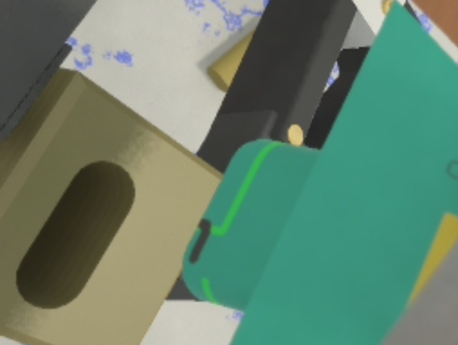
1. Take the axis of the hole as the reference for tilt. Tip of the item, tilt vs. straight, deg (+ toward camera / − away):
9°
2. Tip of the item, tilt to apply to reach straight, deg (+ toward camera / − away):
-9°
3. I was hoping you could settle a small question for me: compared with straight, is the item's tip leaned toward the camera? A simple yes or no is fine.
Yes
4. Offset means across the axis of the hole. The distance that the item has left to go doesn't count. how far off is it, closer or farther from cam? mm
farther, 1.3 mm
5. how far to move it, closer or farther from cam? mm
closer, 1.3 mm
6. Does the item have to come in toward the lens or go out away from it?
in
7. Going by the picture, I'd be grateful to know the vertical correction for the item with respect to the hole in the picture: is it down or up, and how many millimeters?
Down, 9.5 mm
